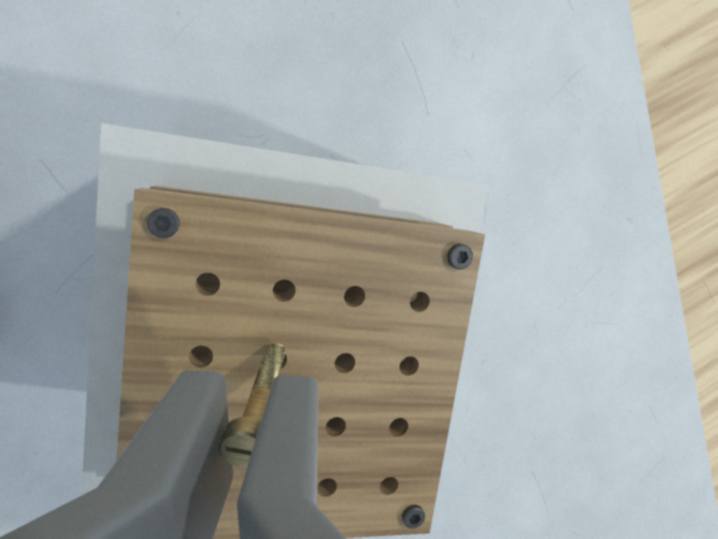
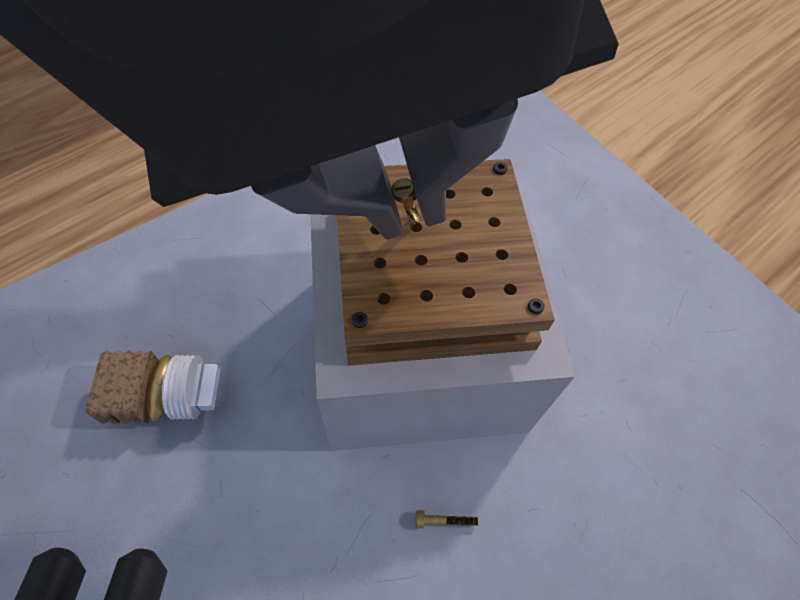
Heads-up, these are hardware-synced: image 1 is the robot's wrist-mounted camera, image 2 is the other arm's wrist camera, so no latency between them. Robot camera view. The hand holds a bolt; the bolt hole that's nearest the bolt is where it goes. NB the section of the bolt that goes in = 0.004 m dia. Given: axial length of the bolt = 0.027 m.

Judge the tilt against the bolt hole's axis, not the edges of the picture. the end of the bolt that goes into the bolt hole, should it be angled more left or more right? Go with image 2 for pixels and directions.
left
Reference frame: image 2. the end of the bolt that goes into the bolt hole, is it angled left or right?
right
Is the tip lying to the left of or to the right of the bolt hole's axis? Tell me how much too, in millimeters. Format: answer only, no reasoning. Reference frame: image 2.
1 mm left
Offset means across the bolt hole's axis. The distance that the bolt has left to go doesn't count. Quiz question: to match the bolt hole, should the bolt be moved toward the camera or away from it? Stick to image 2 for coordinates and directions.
Toward it
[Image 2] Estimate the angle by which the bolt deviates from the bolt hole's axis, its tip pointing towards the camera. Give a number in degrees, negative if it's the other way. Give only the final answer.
-17.8
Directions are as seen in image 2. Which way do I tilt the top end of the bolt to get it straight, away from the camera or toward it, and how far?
Away from the camera, 17.8 degrees
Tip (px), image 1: (275, 350)
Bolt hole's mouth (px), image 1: (275, 359)
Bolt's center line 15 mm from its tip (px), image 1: (260, 398)
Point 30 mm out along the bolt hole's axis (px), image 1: (291, 434)
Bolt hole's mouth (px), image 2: (416, 227)
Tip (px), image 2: (414, 218)
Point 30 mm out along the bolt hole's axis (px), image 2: (421, 170)
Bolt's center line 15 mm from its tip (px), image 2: (408, 203)
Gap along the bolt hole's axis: 2 mm
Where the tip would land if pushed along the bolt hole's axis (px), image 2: (414, 221)
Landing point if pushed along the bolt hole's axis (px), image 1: (275, 347)
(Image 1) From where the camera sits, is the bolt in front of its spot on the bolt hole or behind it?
in front
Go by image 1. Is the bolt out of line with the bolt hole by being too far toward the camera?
Yes
